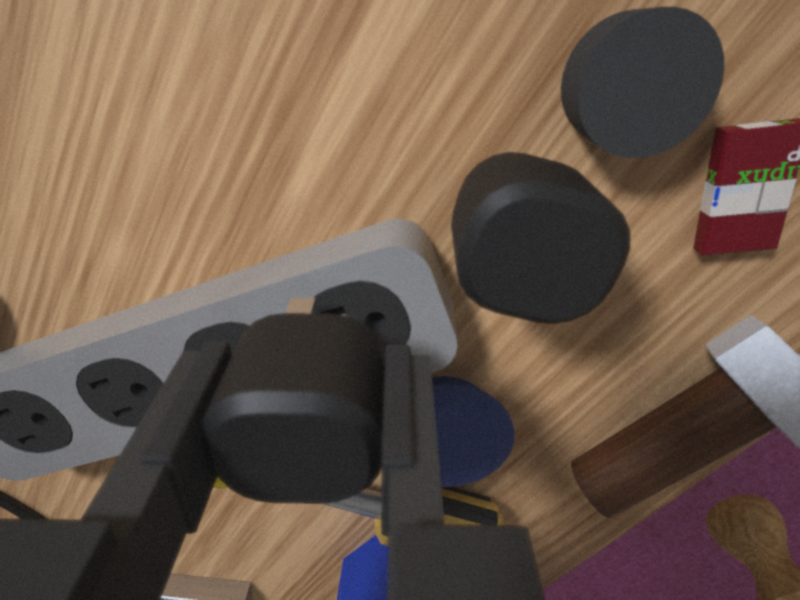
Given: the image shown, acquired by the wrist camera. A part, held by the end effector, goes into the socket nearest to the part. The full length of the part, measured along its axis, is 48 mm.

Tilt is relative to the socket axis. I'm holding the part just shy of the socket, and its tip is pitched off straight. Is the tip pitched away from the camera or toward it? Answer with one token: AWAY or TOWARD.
TOWARD
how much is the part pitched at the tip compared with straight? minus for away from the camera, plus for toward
+2°
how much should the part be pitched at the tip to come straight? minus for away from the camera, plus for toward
-2°
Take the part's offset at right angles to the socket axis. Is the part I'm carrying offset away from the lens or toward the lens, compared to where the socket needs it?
It's offset toward the lens.
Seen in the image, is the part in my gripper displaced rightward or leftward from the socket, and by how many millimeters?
Leftward, 9.5 mm
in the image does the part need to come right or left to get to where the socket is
right
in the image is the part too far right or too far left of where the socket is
too far left
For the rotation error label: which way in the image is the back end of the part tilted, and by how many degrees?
Right, 4°
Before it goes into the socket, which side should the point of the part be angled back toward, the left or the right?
It should be angled back toward the right.
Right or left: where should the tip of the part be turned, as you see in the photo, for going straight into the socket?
right
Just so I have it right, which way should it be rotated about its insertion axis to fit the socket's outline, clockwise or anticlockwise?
Anticlockwise
